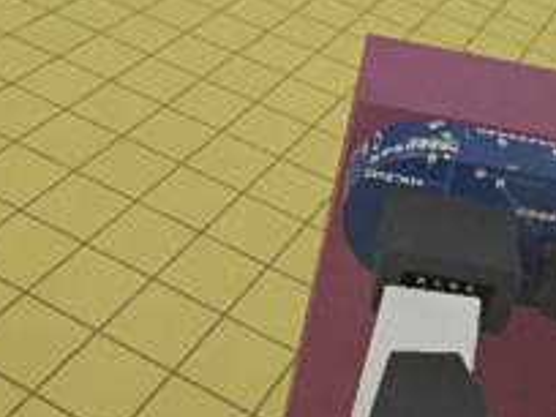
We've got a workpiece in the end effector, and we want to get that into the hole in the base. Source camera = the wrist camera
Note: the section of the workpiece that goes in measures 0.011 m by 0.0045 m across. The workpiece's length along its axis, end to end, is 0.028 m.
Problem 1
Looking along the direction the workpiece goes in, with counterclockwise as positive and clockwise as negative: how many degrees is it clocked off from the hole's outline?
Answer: 9°

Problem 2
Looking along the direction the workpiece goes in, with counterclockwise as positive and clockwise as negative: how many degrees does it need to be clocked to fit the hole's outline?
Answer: -9°

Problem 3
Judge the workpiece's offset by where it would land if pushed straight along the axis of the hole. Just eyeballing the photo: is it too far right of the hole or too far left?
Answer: It's too far left.

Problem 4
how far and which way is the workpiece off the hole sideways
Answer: 1.6 mm left

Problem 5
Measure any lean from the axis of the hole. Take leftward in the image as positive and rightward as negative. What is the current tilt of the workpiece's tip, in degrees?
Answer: -8°
